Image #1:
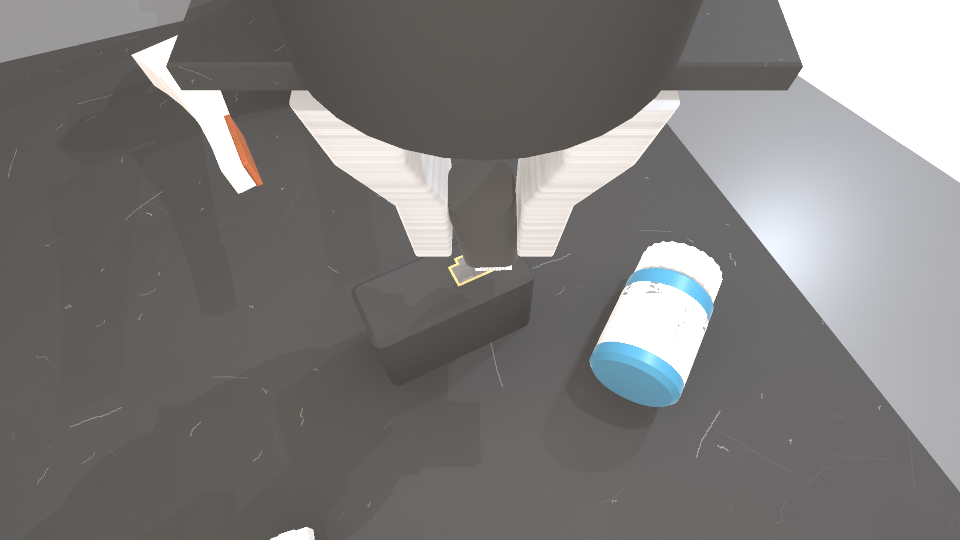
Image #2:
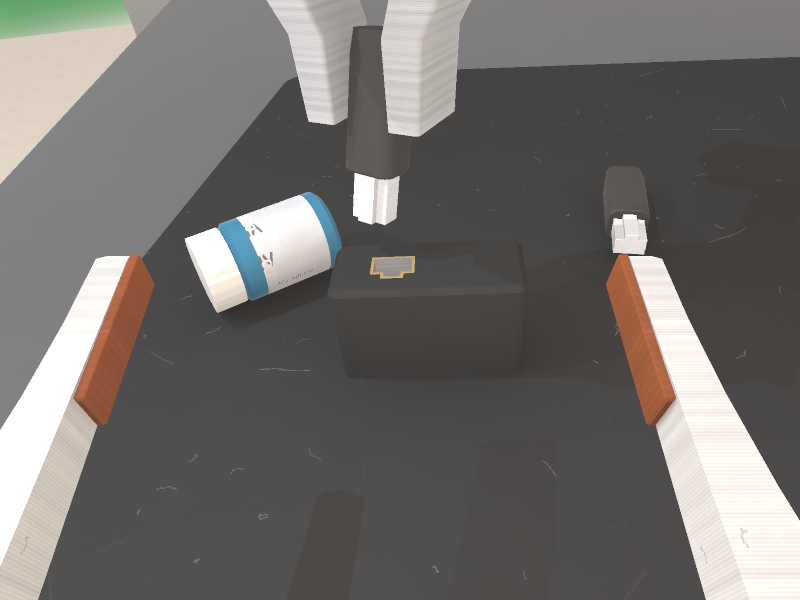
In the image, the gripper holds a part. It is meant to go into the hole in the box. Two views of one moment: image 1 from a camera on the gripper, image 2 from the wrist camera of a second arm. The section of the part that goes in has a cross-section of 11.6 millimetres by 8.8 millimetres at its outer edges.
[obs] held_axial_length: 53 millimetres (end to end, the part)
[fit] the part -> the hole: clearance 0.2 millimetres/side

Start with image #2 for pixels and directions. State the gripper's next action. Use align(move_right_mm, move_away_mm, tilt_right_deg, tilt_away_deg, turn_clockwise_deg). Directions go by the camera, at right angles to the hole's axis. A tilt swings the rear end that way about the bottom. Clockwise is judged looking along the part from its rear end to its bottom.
align(3.7, -8.5, -11, -9, -27)
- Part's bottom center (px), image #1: (493, 260)
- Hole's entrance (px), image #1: (470, 269)
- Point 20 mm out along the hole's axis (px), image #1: (468, 235)
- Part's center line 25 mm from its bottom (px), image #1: (488, 232)
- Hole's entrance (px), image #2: (392, 265)
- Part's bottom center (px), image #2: (374, 217)
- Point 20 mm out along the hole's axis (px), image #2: (386, 210)
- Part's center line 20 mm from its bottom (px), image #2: (378, 153)
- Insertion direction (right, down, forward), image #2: [0.09, 0.76, 0.65]
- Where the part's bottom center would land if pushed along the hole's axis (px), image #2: (379, 250)
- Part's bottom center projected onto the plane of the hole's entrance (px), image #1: (494, 280)
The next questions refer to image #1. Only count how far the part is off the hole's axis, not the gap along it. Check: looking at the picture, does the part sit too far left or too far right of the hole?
Too far right
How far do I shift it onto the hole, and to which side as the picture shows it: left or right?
7.7 mm to the left
